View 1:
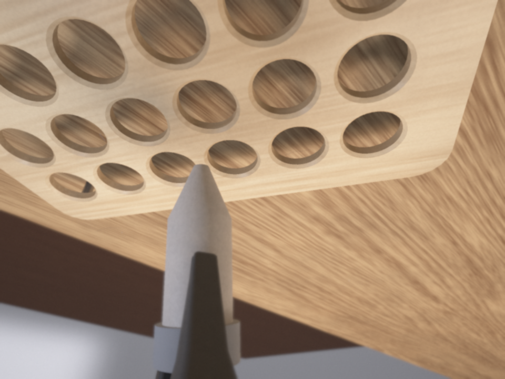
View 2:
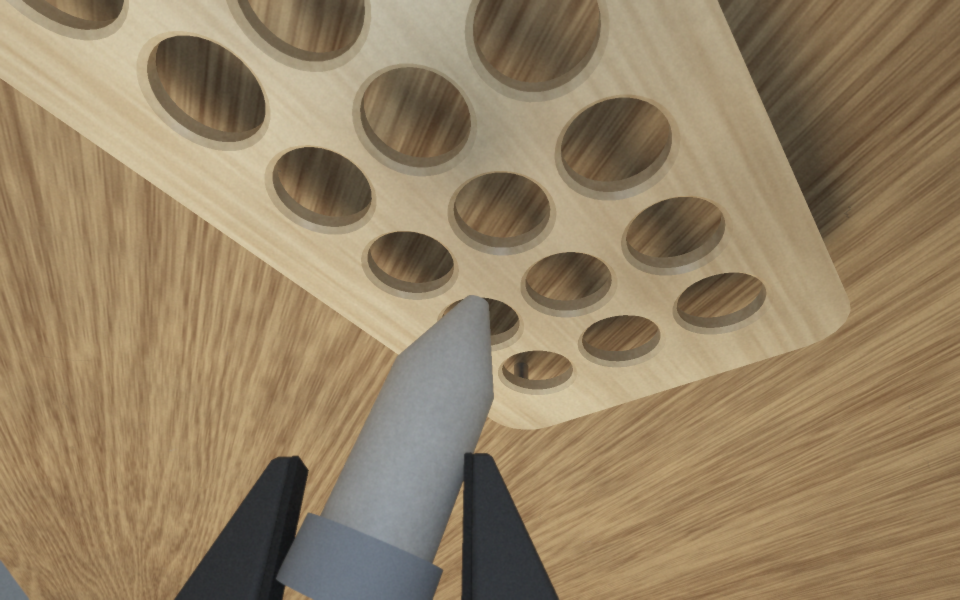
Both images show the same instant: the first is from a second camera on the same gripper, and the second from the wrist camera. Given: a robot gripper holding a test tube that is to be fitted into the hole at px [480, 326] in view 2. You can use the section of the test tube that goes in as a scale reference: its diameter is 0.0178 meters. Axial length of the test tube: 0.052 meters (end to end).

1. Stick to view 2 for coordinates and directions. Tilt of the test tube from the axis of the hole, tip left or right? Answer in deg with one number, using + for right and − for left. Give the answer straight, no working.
17

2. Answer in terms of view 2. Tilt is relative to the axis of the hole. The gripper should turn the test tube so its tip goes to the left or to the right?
So the tip goes to the left.

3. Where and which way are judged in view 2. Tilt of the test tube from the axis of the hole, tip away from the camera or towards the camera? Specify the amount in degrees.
12° towards

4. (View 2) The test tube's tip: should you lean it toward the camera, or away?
away

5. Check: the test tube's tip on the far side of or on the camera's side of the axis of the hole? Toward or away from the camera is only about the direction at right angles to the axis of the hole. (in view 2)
Camera's side

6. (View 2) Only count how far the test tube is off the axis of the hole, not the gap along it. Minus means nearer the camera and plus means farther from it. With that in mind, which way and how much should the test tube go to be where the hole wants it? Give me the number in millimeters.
+34 mm
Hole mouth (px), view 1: (298, 149)
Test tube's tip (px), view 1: (201, 166)
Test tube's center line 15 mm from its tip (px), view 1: (200, 216)
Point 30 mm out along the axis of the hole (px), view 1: (303, 218)
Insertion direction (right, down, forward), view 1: [0.05, -0.79, 0.60]
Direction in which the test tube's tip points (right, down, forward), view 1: [-0.02, -0.96, 0.29]
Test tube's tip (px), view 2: (477, 302)
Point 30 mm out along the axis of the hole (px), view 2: (473, 434)
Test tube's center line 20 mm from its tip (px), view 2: (435, 401)
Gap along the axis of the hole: 21 mm
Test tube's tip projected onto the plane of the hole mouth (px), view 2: (483, 224)
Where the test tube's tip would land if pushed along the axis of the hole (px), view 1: (210, 119)
